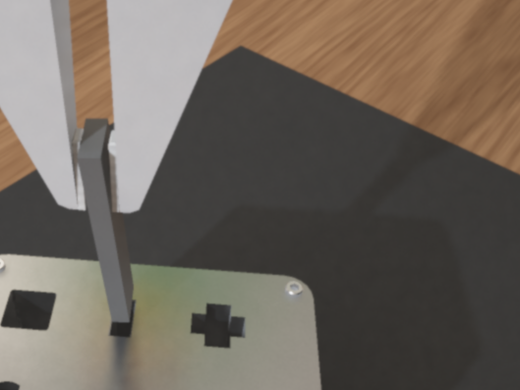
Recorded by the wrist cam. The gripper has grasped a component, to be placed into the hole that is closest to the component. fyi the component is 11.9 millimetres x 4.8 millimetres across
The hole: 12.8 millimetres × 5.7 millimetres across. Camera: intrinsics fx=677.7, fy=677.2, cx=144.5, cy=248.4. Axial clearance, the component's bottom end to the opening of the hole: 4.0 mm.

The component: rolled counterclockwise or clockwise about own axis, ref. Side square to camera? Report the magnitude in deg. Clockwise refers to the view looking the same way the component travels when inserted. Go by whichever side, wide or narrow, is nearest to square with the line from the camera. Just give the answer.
15° clockwise
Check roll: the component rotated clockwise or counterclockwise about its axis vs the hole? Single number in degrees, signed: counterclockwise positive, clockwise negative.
0
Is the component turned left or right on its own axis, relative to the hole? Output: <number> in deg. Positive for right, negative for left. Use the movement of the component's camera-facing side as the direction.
0
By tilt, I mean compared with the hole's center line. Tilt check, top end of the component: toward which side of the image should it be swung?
Right
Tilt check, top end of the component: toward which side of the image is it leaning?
Left
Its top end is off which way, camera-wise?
Toward the camera.
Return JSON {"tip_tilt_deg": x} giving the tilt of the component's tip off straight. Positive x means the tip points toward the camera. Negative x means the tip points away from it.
{"tip_tilt_deg": -5}
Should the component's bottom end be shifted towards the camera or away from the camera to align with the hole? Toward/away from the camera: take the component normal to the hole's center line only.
Towards
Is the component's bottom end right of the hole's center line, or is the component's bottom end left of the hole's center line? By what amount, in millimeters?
0.3 mm right
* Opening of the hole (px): (122, 317)
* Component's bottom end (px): (123, 303)
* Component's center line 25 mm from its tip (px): (113, 248)
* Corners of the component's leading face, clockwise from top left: (117, 286), (133, 286), (129, 322), (111, 321)
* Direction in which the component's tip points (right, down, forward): [0.07, 0.61, 0.79]
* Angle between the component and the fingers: 7°
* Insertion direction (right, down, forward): [0.00, 0.68, 0.73]
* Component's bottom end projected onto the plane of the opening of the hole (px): (123, 312)
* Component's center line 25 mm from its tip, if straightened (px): (120, 241)
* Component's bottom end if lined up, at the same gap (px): (122, 308)
